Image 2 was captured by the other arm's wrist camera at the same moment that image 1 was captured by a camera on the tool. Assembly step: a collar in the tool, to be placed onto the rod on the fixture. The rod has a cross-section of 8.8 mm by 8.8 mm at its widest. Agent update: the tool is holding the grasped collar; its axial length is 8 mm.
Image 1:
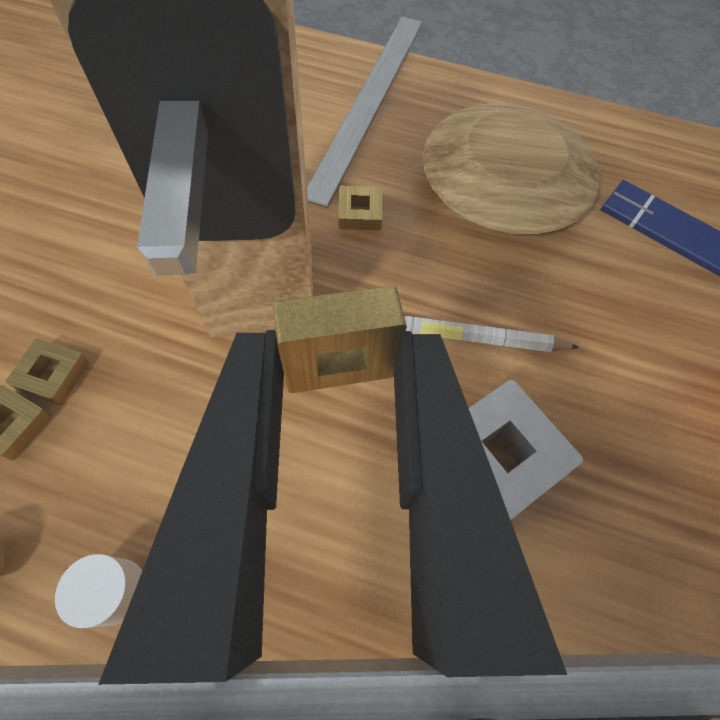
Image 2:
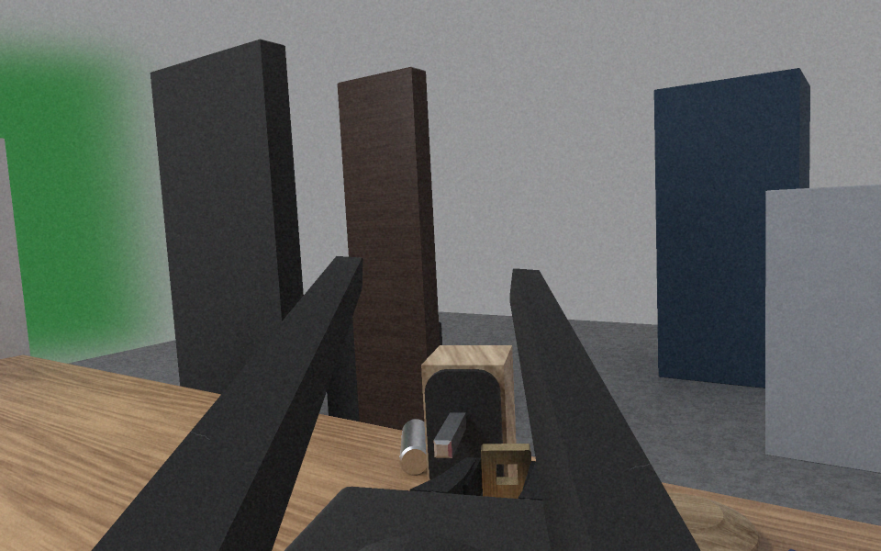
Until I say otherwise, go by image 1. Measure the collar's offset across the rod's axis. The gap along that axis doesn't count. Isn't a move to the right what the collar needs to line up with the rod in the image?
No
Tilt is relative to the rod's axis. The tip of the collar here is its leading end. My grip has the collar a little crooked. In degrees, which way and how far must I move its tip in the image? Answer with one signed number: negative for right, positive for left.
-6°
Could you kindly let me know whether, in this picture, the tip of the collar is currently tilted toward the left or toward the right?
The tip is tilted toward the left.
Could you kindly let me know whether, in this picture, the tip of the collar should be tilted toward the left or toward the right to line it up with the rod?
The tip should be tilted toward the right.
